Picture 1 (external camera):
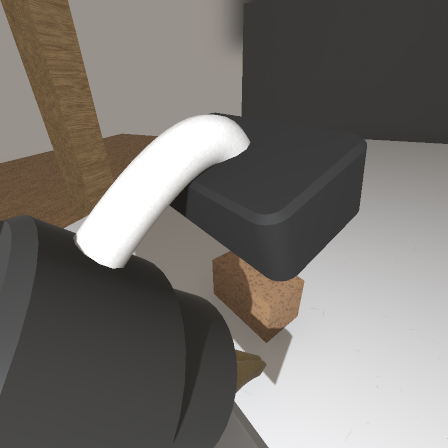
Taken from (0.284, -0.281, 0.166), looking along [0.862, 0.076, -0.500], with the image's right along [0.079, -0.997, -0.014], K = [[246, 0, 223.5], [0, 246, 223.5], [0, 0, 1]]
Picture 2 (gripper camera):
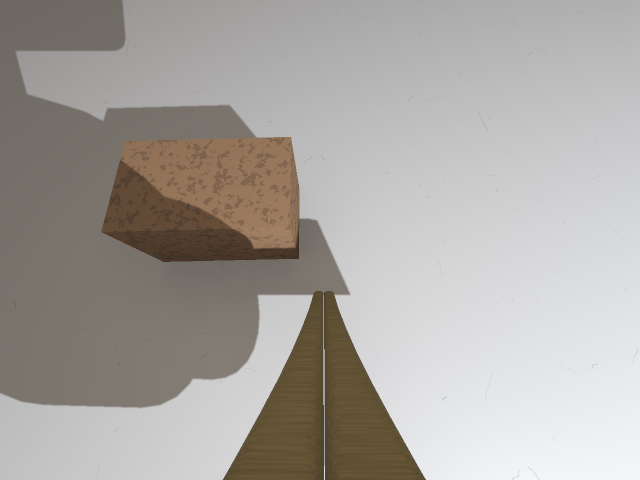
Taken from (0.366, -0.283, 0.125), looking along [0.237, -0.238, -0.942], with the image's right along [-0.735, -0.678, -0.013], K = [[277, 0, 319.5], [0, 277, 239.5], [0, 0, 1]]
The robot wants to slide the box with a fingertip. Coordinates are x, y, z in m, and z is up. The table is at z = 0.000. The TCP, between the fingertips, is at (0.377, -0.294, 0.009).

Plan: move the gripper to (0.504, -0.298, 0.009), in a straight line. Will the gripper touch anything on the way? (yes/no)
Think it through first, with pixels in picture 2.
Path of the gripper's tip: (323, 299) to (150, 127)
Height above the table: 0.009 m to 0.009 m
After 0.025 m, a finger hits the box at (276, 251).
Answer: yes
